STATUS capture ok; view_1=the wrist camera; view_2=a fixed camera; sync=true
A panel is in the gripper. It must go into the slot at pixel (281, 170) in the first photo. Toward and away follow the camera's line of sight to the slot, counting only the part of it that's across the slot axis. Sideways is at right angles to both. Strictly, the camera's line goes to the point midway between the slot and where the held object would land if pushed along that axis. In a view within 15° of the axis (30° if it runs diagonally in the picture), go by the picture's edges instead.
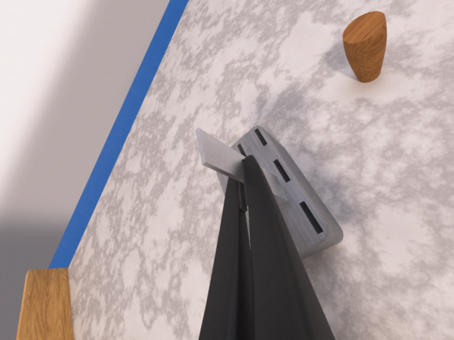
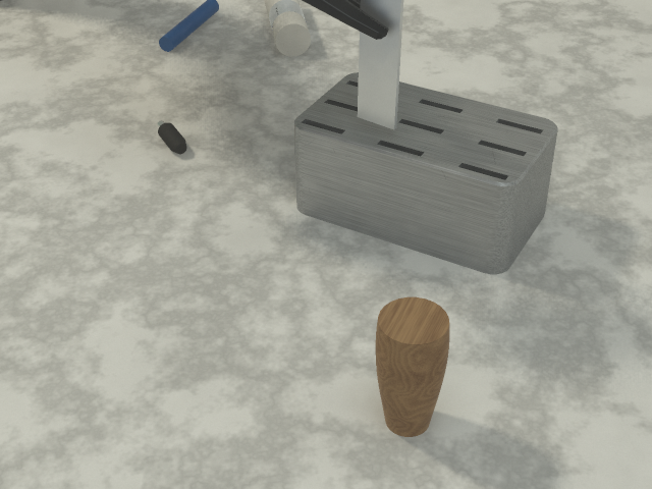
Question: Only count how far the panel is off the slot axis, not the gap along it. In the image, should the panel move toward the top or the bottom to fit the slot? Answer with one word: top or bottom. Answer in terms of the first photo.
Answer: top
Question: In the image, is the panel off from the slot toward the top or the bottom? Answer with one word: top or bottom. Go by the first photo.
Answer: bottom
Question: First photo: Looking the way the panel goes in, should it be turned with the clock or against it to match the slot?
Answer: Against it
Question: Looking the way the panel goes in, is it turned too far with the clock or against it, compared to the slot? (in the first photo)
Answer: With it
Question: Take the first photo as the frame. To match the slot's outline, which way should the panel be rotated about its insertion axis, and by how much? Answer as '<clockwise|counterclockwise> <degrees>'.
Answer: counterclockwise 5
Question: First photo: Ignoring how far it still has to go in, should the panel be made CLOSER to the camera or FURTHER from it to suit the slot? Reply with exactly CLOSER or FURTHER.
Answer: FURTHER
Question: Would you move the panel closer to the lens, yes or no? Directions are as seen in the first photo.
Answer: No
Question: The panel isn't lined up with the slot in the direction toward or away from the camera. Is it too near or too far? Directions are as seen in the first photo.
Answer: Too near
